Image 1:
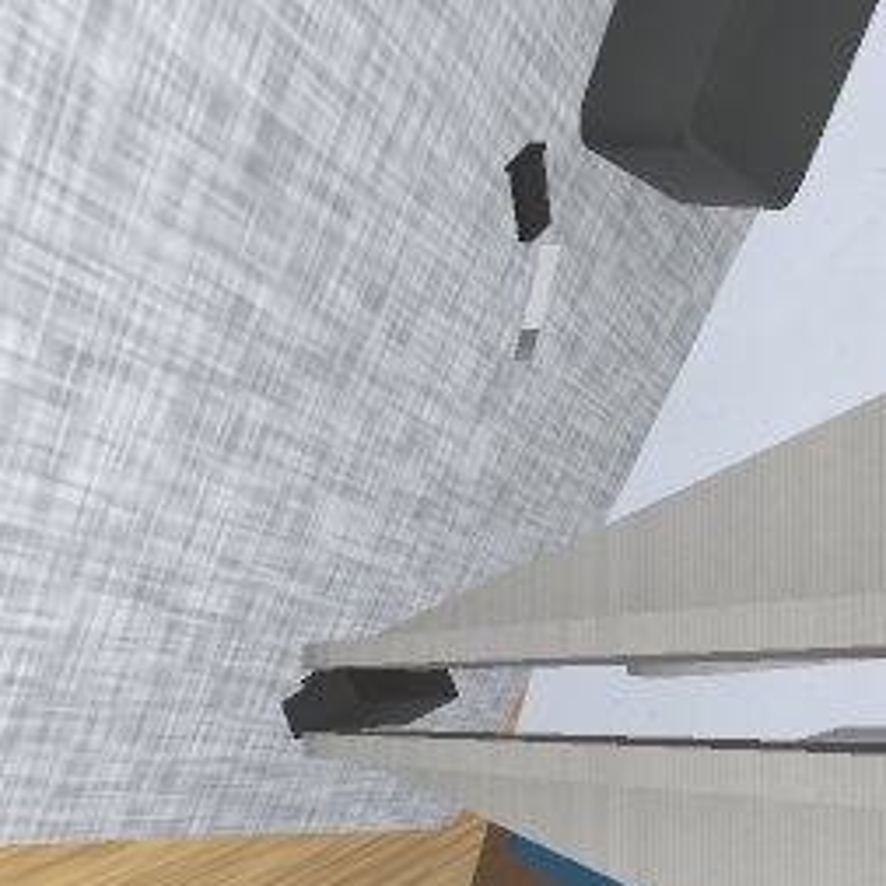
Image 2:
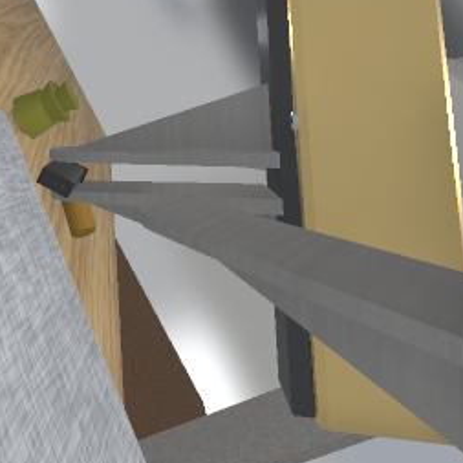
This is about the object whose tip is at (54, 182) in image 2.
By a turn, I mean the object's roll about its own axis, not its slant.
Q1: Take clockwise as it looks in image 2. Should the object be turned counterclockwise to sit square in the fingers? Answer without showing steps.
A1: Yes

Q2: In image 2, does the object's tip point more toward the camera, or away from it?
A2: Toward
